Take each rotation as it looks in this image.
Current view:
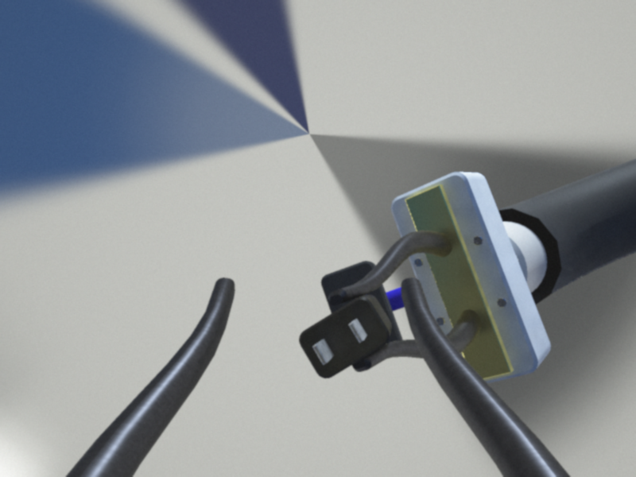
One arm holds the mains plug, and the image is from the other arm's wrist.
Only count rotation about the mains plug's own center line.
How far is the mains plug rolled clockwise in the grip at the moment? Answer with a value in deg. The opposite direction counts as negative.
-12
